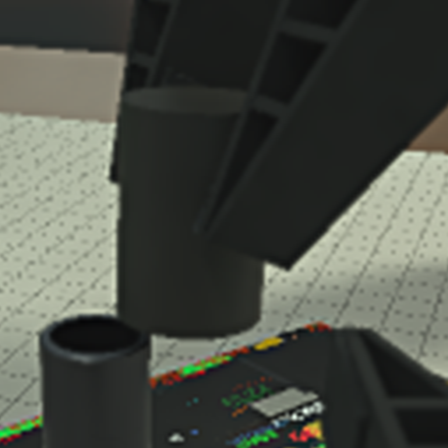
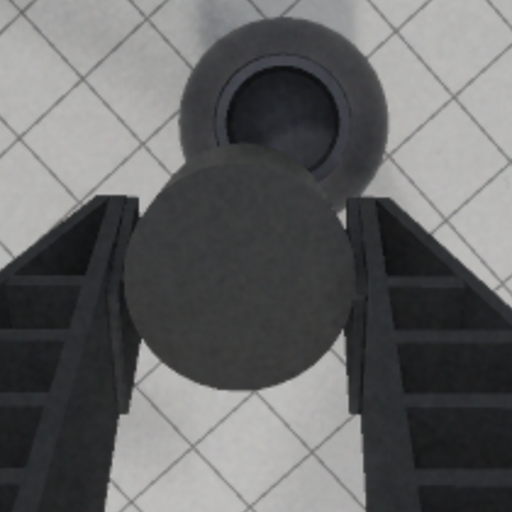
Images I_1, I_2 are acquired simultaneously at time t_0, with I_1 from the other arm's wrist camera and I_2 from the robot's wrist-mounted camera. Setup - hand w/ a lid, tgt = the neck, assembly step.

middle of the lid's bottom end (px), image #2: (242, 234)
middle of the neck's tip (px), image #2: (282, 123)
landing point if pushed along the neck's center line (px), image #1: (187, 330)
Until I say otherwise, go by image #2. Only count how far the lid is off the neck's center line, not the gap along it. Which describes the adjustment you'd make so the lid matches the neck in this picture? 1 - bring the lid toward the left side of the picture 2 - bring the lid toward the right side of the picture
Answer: 2
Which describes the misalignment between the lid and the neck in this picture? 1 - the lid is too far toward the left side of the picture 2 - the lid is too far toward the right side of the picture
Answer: 1
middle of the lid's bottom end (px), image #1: (188, 313)
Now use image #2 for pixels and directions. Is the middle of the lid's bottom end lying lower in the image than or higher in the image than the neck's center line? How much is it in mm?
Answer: 12.9 mm lower
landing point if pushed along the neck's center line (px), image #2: (243, 232)
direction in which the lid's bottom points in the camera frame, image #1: [-0.03, 0.91, 0.42]
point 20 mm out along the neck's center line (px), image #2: (282, 122)
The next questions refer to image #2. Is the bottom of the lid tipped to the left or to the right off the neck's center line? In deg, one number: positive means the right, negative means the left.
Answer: -2
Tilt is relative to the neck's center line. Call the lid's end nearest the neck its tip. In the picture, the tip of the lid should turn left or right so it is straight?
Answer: right
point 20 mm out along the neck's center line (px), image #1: (92, 201)
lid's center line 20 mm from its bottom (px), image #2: (241, 261)
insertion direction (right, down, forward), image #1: [0.00, 0.89, 0.46]
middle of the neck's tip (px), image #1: (94, 334)
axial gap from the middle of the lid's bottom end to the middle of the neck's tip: 2.6 mm
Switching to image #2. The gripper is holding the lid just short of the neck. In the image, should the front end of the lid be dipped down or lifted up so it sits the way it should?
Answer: down
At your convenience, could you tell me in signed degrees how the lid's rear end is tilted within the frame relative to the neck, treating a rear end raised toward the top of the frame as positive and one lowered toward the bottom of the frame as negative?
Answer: -3°
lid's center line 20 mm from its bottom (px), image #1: (195, 178)
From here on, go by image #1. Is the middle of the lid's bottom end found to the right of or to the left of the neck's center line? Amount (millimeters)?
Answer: 13.6 mm right
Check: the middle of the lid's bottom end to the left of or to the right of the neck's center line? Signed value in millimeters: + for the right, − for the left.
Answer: 13.6
